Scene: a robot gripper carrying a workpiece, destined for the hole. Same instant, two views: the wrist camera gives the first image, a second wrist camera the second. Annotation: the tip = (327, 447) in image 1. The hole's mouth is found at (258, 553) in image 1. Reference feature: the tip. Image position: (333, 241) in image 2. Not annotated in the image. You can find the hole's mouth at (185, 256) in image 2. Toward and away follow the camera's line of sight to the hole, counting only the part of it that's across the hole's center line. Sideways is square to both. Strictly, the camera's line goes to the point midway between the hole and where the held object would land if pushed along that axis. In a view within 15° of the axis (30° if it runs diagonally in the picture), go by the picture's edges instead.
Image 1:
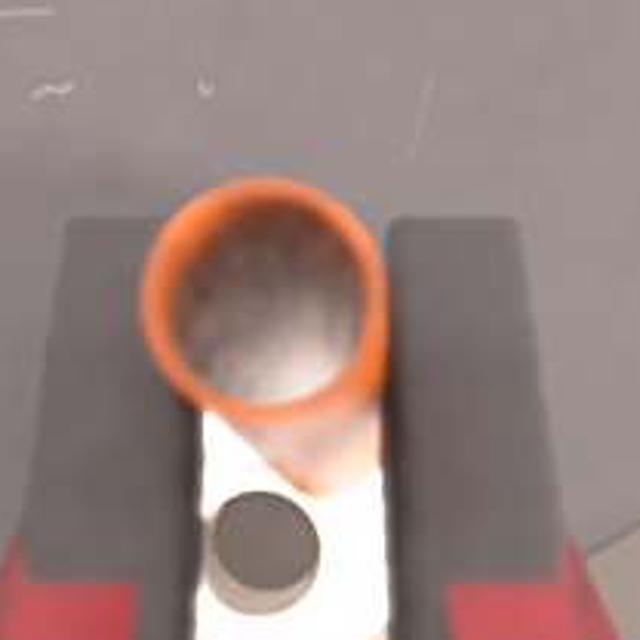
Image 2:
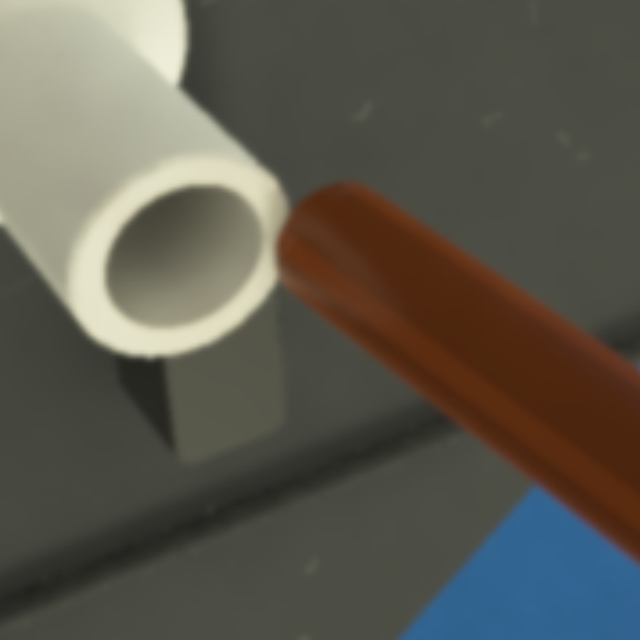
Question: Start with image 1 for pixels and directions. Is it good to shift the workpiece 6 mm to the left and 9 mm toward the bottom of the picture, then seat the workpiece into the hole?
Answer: Not yet. Tilt the workpiece's rear end 4 degrees toward the bottom of the picture, pivoting on its tip. Then make that move, and slide it straight in.
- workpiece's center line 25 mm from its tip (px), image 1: (318, 427)
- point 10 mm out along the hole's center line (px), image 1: (254, 561)
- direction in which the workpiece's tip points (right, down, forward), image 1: [0.04, 0.12, 0.99]
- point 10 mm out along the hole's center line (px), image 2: (242, 318)
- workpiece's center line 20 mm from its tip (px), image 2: (475, 344)
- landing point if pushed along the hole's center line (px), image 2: (330, 238)
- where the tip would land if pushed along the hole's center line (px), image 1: (327, 447)
